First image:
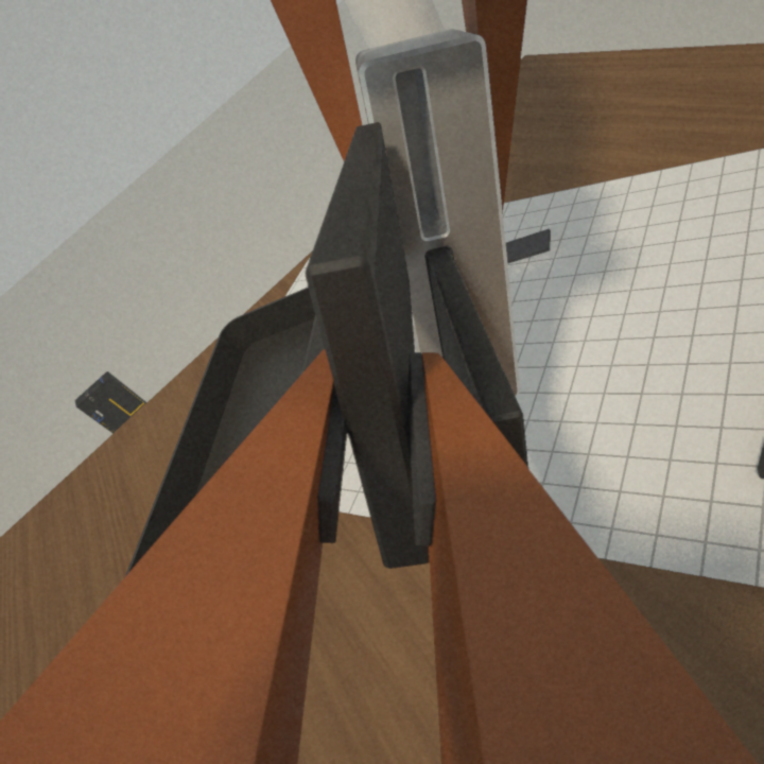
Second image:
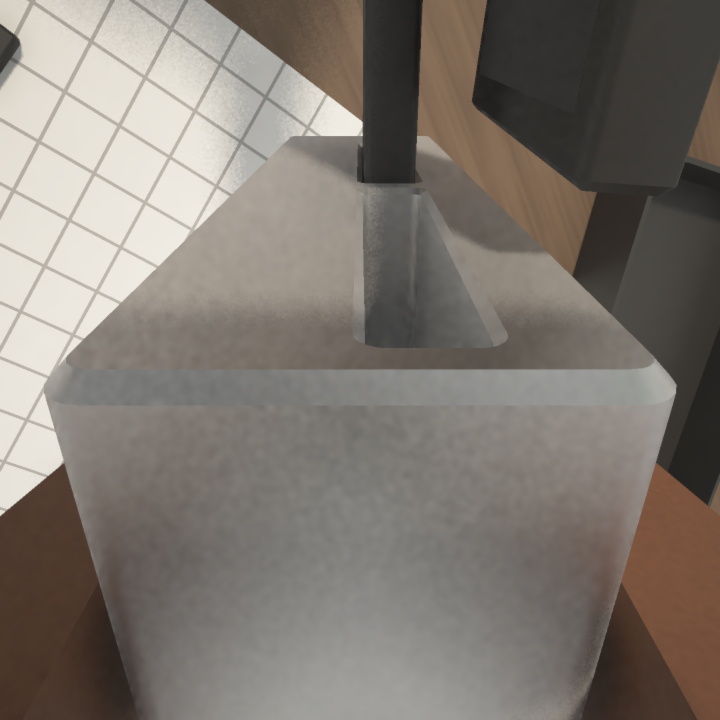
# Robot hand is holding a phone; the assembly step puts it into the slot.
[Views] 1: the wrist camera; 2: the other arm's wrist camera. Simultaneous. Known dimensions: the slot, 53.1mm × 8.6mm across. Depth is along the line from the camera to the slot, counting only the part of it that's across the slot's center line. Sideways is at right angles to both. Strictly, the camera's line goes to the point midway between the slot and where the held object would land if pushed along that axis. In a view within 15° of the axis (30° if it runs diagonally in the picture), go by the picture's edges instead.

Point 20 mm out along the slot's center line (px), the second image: [411, 14]
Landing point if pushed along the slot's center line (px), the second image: [528, 213]
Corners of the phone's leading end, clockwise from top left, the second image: [476, 108], [516, 111], [660, 196], [581, 190]
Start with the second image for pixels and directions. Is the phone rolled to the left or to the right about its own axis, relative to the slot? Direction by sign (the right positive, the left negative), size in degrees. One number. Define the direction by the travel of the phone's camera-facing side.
-1
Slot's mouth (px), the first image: [423, 159]
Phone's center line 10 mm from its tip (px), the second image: [558, 38]
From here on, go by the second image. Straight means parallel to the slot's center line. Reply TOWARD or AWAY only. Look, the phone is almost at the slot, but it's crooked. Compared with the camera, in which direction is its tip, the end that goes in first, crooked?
AWAY
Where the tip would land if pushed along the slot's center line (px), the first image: [382, 201]
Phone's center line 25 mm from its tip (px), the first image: [383, 230]
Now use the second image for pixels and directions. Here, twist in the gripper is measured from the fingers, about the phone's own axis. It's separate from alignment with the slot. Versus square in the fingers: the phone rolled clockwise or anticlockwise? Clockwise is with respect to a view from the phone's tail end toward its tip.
Anticlockwise
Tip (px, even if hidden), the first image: [384, 209]
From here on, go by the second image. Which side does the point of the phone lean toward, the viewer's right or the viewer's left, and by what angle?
The viewer's left, 4°
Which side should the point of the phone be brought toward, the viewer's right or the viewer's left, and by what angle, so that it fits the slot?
The viewer's right, 4°
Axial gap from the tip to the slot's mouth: 8.6 mm
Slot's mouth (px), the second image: [404, 235]
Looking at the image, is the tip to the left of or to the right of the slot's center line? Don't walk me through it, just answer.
Right
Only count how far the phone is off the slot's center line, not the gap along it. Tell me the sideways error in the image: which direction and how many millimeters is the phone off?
Right, 13.6 mm
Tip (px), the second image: [537, 138]
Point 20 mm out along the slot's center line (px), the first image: [431, 175]
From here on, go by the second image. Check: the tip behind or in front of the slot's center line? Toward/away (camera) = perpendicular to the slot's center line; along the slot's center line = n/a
Behind
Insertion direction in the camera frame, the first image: [-0.07, -0.54, 0.84]
